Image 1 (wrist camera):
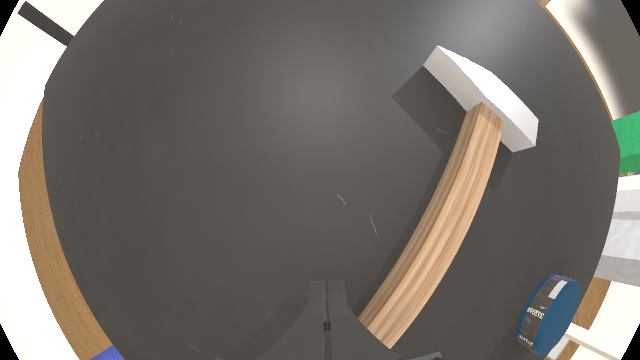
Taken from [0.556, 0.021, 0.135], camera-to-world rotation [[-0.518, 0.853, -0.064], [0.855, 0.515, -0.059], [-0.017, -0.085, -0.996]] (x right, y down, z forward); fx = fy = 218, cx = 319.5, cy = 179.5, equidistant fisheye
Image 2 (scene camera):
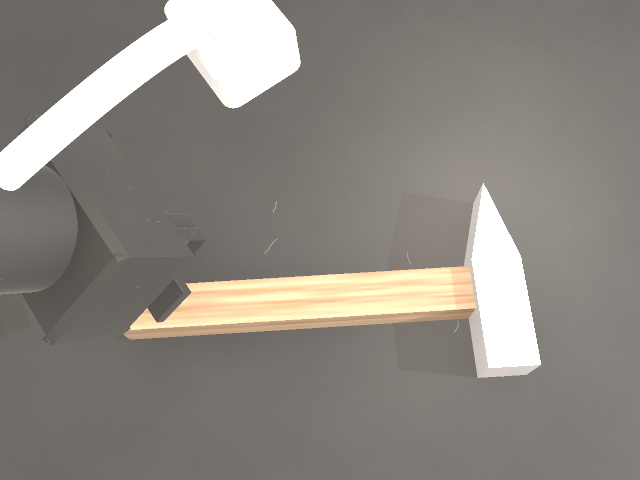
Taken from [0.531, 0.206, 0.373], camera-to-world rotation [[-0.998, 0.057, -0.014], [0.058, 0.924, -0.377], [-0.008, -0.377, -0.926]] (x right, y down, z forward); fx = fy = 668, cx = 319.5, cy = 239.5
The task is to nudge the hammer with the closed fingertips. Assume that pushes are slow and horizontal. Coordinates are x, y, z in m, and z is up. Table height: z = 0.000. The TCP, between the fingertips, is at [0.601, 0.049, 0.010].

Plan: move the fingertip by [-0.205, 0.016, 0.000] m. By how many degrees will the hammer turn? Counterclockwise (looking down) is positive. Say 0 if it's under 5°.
-43

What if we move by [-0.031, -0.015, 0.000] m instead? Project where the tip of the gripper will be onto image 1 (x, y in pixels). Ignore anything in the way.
[331, 231]

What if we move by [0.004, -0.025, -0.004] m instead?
[287, 269]
